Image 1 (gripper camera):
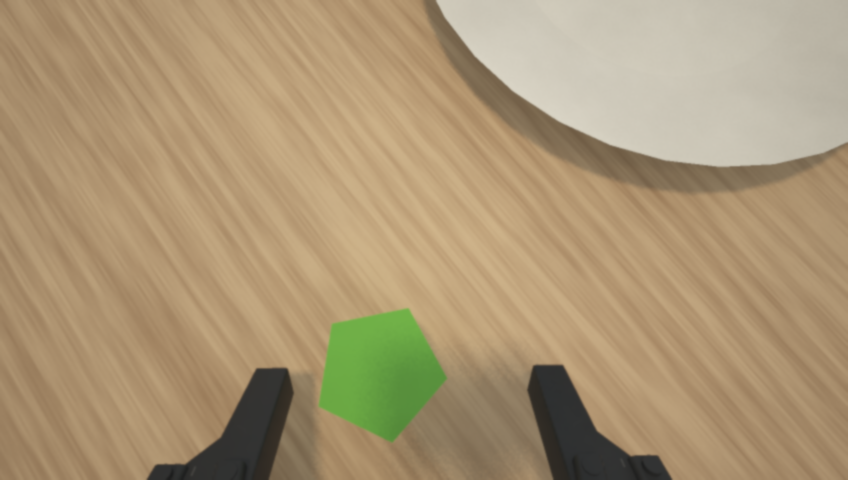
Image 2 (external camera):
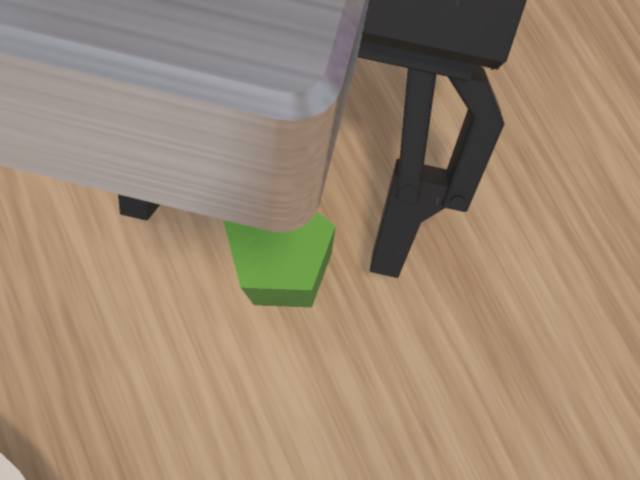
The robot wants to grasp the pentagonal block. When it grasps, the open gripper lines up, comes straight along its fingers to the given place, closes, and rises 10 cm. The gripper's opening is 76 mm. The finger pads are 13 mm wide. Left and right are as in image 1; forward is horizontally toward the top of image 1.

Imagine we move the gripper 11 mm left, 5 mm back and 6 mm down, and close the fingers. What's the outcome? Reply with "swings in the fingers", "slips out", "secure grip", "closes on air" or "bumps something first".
secure grip

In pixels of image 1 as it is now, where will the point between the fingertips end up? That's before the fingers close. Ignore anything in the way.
[379, 392]

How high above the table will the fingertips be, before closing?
14 mm
